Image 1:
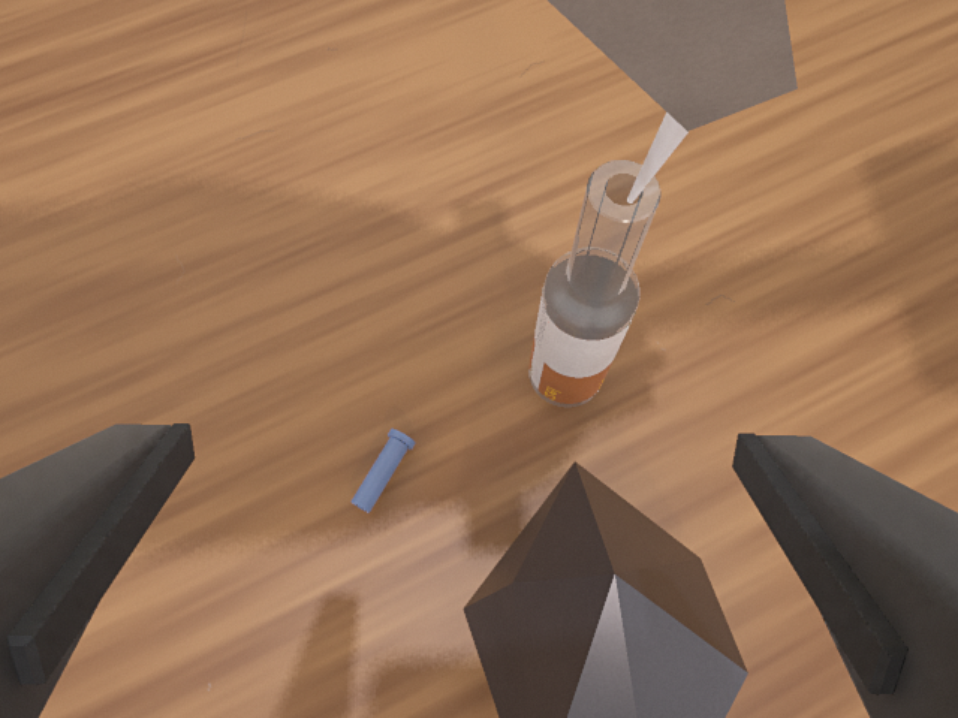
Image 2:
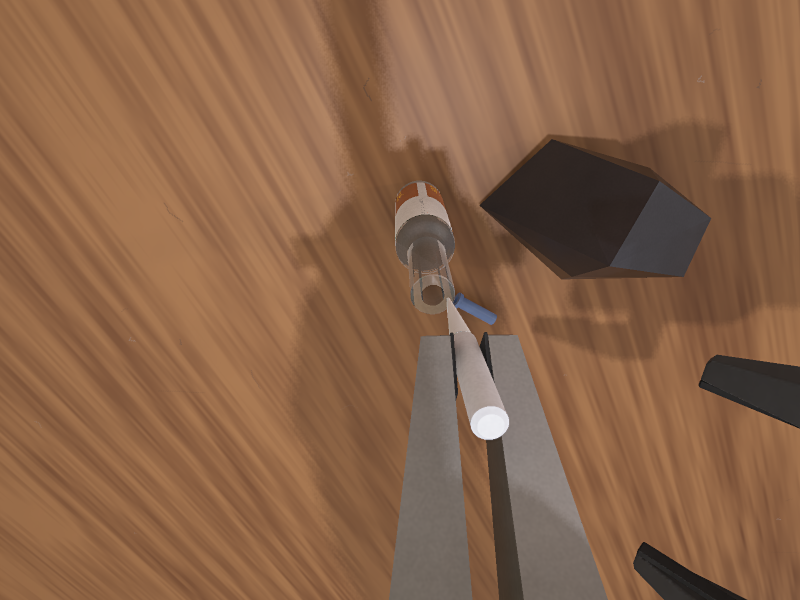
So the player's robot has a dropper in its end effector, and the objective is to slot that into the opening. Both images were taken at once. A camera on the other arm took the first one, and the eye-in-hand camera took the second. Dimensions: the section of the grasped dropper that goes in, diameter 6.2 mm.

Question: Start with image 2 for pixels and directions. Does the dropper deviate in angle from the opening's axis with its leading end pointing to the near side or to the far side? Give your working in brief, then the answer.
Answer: If it were straight, the dropper would be seen about 28° from end-on
It's seen about 20° from end-on
Its tail end leans 28 - 20 = 8° to the near side, so its leading end points to the far side
Final answer: Far side
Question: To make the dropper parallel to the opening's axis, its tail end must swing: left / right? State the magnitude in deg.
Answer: 2 degrees left
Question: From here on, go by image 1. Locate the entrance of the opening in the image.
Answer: (624, 189)
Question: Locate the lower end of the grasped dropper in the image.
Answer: (630, 200)
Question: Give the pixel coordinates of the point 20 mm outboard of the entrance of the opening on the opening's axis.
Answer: (646, 119)
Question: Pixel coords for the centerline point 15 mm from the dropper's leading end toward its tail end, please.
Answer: (661, 150)
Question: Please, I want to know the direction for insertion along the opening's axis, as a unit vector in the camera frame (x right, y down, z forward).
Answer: [0.00, 0.36, 0.93]
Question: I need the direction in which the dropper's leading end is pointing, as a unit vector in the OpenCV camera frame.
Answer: [-0.15, 0.36, 0.92]
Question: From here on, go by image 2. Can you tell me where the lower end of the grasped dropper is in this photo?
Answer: (448, 299)
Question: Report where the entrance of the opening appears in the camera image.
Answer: (432, 295)
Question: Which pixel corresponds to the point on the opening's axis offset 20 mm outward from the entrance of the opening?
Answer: (437, 327)
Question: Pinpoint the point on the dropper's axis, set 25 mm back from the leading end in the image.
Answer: (458, 330)
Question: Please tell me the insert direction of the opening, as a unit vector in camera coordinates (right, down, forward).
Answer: [-0.01, -0.46, 0.89]
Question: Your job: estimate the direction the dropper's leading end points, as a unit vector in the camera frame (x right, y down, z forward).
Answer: [-0.02, -0.32, 0.95]
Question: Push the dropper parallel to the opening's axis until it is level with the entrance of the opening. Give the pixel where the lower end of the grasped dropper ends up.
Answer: (447, 295)
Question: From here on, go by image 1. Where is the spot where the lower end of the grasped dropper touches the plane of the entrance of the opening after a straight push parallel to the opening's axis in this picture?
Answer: (627, 209)
